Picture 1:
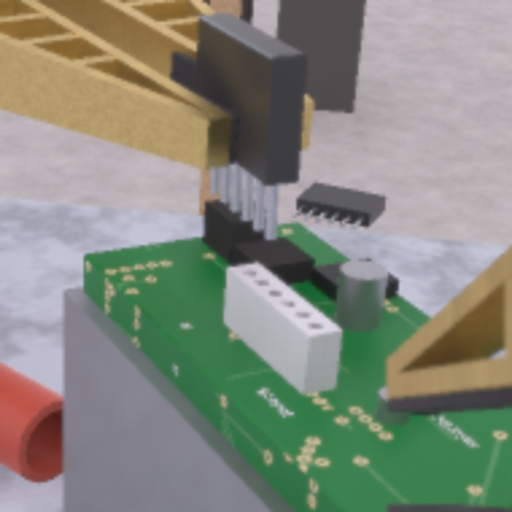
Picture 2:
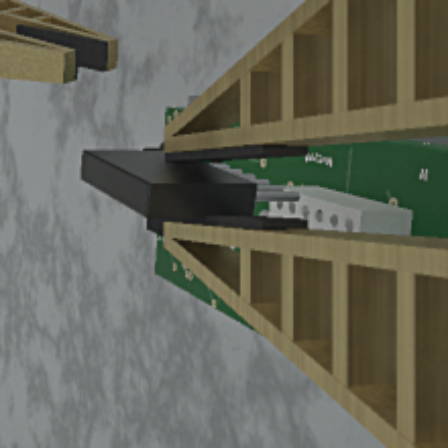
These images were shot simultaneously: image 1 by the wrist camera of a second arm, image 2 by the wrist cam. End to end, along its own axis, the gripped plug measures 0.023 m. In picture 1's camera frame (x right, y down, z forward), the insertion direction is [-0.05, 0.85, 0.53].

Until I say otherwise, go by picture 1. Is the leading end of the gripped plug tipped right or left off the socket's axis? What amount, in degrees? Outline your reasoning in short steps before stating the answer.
Leading end at [241, 214]
20 mm back along its center line: [249, 58]
If it were straight, that would be at [252, 59]
The difference has a component of 3.5 px left
At about 8.22 px/mm, that's 3.5 / 8.22 = 0.4 mm
Its back end leans asin(0.4 / 20) = 1° that way, so its leading end points right
=> right, 1°
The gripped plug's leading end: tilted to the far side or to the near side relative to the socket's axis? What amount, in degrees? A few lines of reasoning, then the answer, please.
If it were straight, the gripped plug would be seen about 68° from end-on
It's seen about 70° from end-on
Its back end leans 70 - 68 = 2° to the far side, so its leading end points to the near side
=> near side, 2°
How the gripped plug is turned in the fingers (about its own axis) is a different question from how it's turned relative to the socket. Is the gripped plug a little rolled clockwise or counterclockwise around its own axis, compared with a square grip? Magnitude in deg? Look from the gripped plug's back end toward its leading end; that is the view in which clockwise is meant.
clockwise, 13°
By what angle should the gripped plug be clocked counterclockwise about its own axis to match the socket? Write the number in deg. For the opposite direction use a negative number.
+4
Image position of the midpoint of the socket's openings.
[282, 297]
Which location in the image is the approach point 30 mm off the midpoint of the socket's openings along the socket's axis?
[302, 73]
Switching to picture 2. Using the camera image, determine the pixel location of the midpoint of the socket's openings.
[311, 213]
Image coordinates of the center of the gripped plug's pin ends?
[259, 181]
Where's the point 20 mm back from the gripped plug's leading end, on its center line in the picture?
[131, 181]
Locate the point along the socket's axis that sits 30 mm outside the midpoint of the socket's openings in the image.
[125, 215]
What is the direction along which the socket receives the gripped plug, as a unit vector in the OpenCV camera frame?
[0.95, 0.00, 0.30]
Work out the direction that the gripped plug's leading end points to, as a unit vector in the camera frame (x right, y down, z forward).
[0.94, 0.00, 0.33]
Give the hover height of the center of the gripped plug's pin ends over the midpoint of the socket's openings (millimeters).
11.3 mm
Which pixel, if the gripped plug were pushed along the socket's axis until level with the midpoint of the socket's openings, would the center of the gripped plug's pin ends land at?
[328, 181]
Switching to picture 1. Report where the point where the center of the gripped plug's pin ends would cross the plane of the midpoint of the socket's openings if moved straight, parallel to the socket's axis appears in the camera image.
[235, 293]
